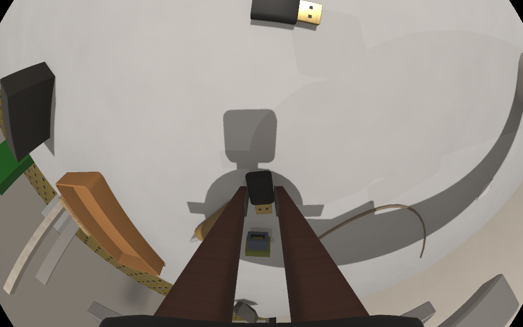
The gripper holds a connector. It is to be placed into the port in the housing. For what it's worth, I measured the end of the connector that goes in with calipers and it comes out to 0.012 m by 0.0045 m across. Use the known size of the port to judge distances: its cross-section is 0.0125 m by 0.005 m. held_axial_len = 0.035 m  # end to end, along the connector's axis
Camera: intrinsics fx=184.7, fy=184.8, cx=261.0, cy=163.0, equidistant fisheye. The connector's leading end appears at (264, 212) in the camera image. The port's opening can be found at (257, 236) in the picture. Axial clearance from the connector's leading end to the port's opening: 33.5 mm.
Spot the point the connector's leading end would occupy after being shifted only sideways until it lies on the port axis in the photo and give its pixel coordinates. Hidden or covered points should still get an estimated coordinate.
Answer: (257, 211)
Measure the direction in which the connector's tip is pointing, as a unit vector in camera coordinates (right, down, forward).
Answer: [0.12, 0.84, 0.52]
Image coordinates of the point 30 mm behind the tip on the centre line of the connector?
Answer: (259, 181)
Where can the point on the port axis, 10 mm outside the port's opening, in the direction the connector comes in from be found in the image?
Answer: (257, 230)
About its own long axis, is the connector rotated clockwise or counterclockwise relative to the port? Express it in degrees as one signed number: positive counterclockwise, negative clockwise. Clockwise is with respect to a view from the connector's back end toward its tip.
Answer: 2.8
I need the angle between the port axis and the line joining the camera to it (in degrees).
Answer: 34.5 degrees
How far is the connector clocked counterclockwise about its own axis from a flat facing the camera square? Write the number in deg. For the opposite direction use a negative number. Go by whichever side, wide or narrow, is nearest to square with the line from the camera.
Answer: -6.1
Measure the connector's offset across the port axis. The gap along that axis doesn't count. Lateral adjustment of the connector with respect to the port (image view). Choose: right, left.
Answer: Left
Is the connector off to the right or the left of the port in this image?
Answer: The right
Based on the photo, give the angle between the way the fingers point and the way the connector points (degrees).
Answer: 75.5 degrees
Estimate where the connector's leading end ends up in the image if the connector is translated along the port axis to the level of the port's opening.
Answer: (263, 236)
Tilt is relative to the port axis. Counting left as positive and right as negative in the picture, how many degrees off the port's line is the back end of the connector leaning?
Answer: 7.3°
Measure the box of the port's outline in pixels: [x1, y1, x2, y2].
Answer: [250, 234, 264, 239]
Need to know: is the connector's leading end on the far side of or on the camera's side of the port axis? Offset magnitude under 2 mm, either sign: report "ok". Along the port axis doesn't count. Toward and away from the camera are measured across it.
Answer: ok
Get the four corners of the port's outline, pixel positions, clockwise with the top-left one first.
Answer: (251, 234), (264, 234), (264, 239), (250, 238)
